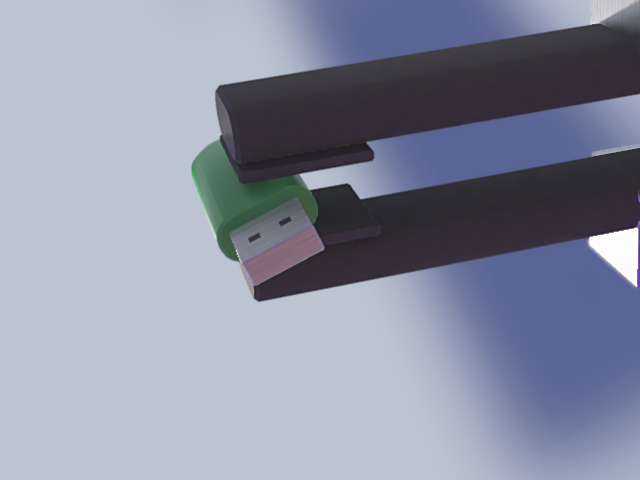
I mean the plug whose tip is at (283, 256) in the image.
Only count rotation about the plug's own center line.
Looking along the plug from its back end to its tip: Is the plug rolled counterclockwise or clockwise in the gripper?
clockwise
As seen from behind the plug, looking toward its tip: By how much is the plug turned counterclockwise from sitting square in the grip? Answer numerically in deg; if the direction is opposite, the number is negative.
-19
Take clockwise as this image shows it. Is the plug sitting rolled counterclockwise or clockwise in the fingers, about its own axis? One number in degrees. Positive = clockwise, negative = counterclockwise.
-19
